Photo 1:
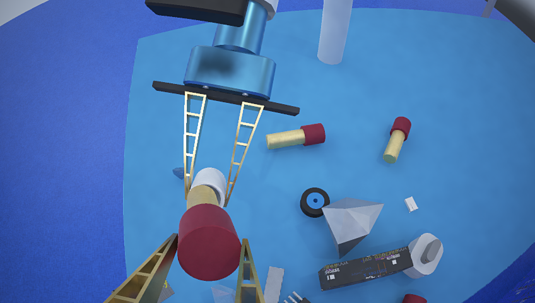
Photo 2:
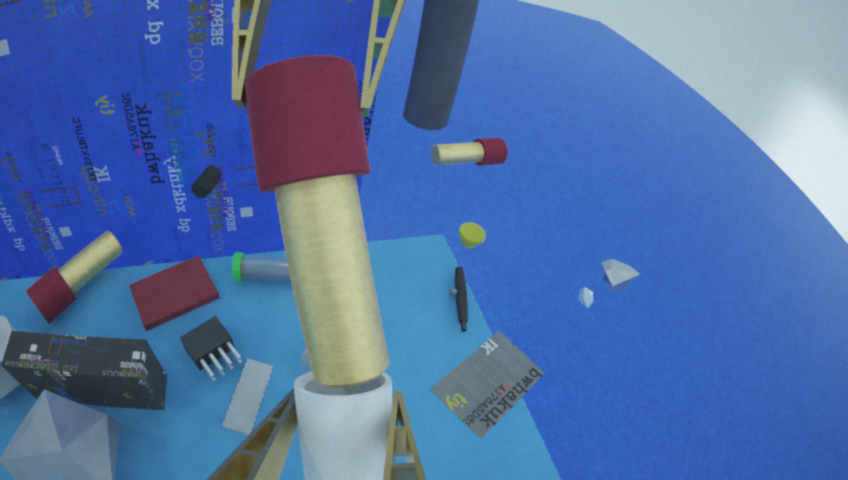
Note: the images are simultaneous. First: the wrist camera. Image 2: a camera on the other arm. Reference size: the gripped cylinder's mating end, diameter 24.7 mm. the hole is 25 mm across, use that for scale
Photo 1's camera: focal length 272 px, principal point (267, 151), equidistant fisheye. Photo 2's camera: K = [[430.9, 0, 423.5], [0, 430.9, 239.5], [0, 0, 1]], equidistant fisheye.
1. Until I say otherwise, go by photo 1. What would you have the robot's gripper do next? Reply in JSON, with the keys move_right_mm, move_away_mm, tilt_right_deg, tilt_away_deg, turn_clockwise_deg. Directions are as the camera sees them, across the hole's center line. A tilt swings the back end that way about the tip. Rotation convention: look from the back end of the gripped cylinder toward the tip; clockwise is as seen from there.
{"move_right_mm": 3.8, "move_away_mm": 1.1, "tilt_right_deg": -7, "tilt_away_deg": 7, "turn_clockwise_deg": 0}
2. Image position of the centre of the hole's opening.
(206, 199)
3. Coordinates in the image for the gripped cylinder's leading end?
(201, 198)
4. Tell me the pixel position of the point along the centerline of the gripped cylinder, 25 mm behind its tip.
(203, 209)
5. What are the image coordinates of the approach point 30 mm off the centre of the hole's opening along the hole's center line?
(202, 215)
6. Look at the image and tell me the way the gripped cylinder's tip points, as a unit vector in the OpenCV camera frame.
[-0.27, -0.15, 0.95]
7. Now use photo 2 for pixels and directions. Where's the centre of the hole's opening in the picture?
(342, 380)
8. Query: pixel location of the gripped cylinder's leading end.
(352, 372)
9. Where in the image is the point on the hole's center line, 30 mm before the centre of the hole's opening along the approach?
(337, 289)
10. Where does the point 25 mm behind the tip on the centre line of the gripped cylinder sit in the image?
(335, 297)
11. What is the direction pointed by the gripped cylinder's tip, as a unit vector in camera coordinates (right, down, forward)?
[0.16, 0.98, 0.10]
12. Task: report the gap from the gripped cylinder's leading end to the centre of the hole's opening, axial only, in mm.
3.4 mm
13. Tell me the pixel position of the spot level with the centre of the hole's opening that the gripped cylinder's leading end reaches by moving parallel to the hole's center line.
(352, 382)
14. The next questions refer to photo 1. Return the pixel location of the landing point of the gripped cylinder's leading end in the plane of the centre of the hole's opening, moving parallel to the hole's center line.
(202, 197)
